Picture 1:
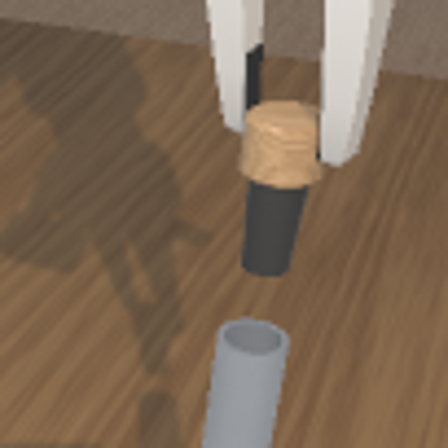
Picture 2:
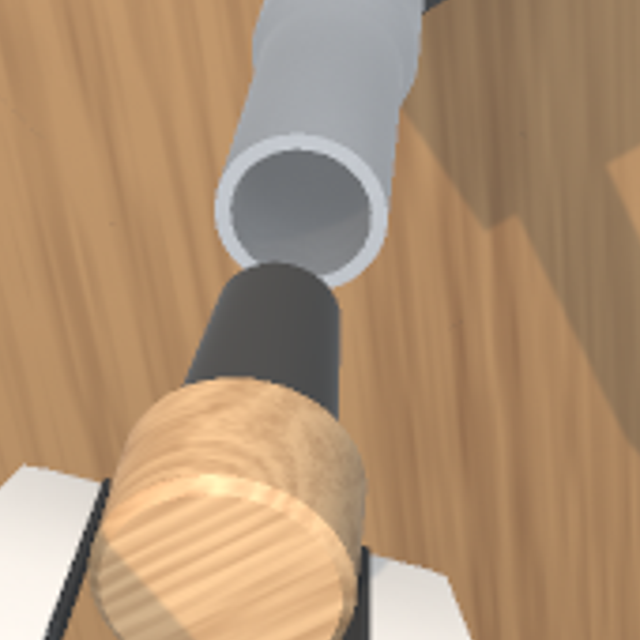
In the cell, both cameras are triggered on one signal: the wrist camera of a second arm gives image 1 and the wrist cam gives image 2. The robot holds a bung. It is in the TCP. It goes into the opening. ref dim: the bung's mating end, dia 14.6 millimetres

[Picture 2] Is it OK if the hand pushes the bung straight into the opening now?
Yes. It's lined up and straight, so slide it straight in.

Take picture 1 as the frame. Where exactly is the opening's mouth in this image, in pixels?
(253, 337)

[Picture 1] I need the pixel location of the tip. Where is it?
(265, 265)

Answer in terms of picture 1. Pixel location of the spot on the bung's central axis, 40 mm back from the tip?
(288, 122)

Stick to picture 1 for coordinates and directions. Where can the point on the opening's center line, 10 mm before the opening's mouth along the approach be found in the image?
(258, 306)

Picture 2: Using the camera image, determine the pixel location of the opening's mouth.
(300, 215)

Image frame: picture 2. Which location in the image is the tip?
(278, 318)

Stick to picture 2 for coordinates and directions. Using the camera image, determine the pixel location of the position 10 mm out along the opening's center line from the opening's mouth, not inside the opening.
(292, 257)

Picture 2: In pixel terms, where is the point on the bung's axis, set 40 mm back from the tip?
(223, 577)

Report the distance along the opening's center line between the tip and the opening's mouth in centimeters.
2.2 cm

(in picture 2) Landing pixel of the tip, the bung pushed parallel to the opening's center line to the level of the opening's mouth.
(299, 216)

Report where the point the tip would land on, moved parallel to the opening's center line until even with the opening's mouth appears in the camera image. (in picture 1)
(253, 337)
